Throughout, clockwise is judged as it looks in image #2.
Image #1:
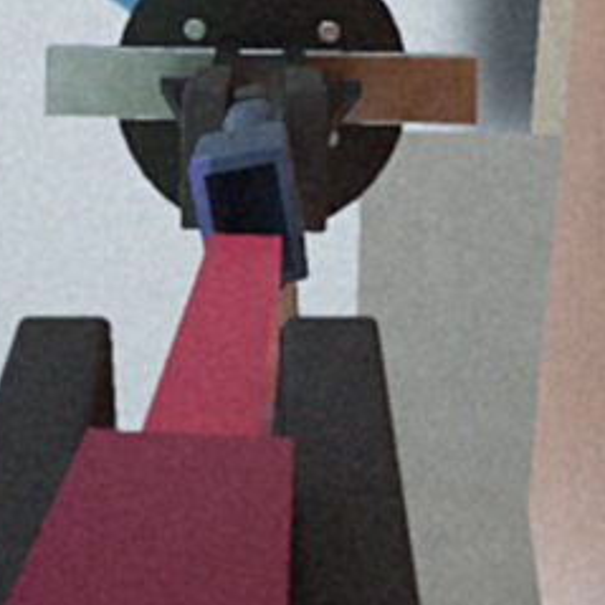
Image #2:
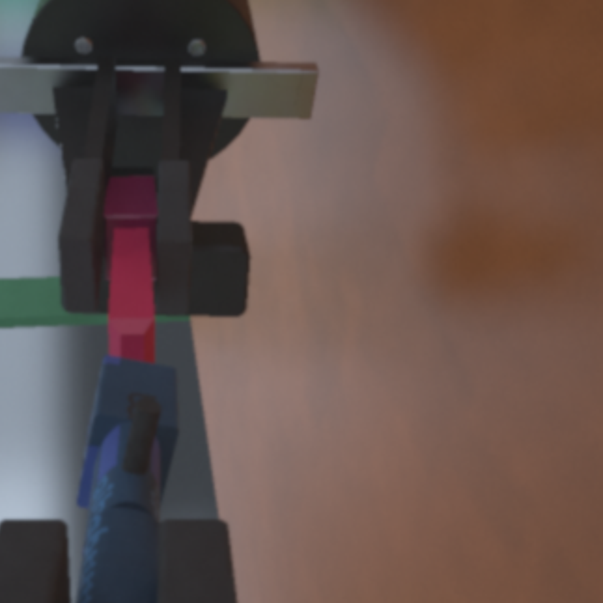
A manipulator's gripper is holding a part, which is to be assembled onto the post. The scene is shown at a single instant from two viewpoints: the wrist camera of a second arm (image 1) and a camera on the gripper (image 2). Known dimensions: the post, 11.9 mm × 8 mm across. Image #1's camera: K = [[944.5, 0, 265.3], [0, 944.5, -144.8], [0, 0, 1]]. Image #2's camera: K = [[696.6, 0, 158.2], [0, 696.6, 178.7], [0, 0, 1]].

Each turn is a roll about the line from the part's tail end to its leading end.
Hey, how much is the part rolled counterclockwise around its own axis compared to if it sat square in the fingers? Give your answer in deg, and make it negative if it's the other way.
-12
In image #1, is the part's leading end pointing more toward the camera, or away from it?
Toward
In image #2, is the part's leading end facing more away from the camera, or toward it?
Away
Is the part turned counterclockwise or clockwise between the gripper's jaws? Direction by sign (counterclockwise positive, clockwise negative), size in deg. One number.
-12
